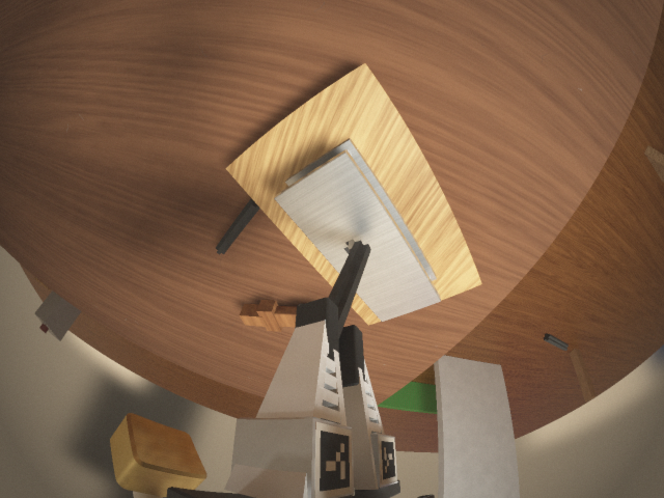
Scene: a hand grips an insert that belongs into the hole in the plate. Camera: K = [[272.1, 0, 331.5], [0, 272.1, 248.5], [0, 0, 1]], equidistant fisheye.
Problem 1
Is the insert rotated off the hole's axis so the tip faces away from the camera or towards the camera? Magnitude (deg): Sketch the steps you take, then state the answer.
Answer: Tip at (361, 249)
30 mm back along its center line: (345, 286)
If it were straight, that would be at (357, 295)
The difference has a component of 6.4 px towards the camera
At about 1.72 px/mm, that's 6.4 / 1.72 = 3.7 mm
Its back end leans asin(3.7 / 30) = 7° that way, so its tip points away from the camera
Final answer: Away, 7°
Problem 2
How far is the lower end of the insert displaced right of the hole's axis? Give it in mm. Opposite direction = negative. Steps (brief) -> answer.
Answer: Tip at (361, 249), hole at (354, 247)
Gap along the axis ≈ 7.2 mm
Pushed straight in, it lands at (362, 240)
Its miss has a component of 7.0 px right
Scale that way ≈ 1.96 px/mm
Offset = 7.0 / 1.96 = 3.6 mm
Final answer: 3.6
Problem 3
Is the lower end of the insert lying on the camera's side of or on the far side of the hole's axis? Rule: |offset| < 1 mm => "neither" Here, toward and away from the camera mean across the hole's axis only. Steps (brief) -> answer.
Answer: Tip at (361, 249), hole at (354, 247)
Gap along the axis ≈ 7.2 mm
Pushed straight in, it lands at (362, 240)
Its miss has a component of 8.2 px towards the camera
Scale that way ≈ 1.57 px/mm
Offset = 8.2 / 1.57 = 5.2 mm
Final answer: Camera's side
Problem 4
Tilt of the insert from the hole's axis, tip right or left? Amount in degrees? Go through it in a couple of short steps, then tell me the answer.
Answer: Tip at (361, 249)
30 mm back along its center line: (345, 286)
If it were straight, that would be at (357, 295)
The difference has a component of 12.1 px left
At about 2.52 px/mm, that's 12.1 / 2.52 = 4.8 mm
Its back end leans asin(4.8 / 30) = 9° that way, so its tip points right
Final answer: Right, 9°
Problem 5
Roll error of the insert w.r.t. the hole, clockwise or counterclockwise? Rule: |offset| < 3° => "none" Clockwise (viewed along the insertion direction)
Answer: Clockwise
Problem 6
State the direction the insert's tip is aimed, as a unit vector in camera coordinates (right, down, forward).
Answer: [0.29, -0.49, 0.82]
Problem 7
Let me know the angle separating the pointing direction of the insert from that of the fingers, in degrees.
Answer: 22°
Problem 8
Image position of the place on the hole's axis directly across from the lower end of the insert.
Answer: (353, 256)
